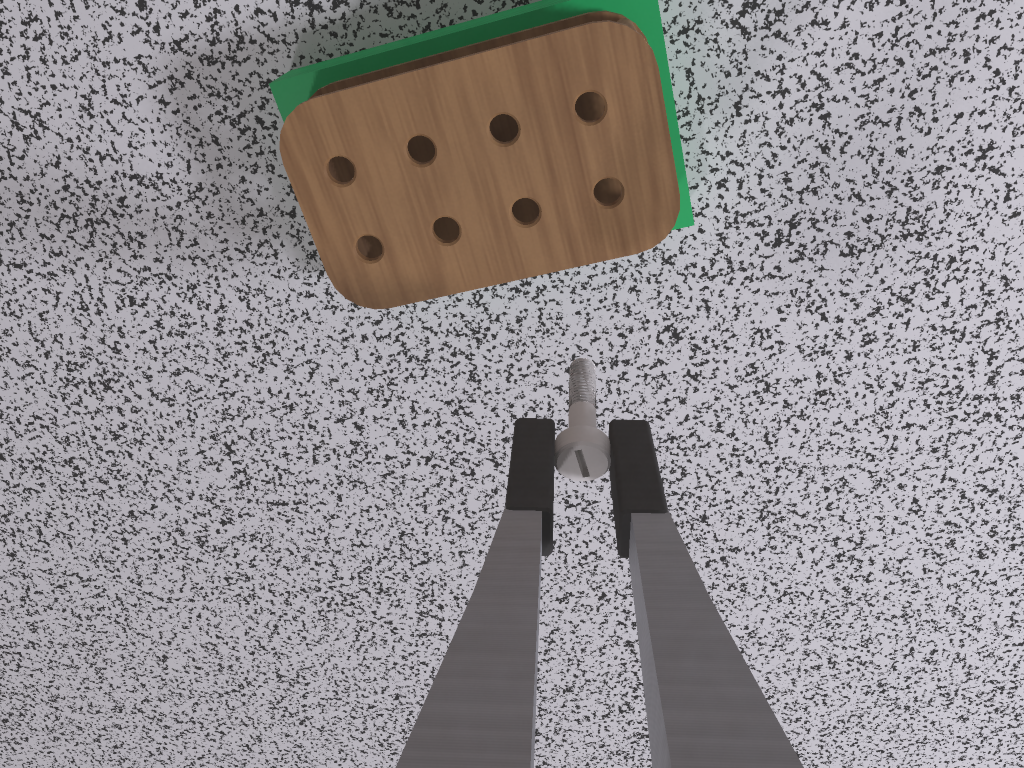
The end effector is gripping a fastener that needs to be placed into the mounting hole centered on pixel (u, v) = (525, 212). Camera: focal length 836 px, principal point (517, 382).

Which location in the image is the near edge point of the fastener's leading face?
(583, 357)

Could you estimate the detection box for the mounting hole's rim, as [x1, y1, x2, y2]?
[511, 198, 539, 225]

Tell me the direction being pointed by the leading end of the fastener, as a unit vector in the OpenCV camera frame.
[0.06, -0.65, 0.76]

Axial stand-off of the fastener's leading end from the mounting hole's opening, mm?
33 mm

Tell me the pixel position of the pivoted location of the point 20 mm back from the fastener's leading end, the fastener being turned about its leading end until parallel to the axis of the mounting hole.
(583, 414)

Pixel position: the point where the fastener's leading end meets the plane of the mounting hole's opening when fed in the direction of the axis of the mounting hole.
(580, 304)

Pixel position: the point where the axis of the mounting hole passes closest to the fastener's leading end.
(518, 263)

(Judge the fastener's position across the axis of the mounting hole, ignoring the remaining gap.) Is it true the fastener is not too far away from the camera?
No

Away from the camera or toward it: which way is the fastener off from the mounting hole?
away

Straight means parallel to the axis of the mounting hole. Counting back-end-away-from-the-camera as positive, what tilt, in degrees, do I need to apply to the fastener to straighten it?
-10 degrees

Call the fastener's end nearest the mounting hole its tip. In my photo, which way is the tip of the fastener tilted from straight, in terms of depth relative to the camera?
Toward the camera

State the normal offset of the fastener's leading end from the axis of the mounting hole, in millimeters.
29
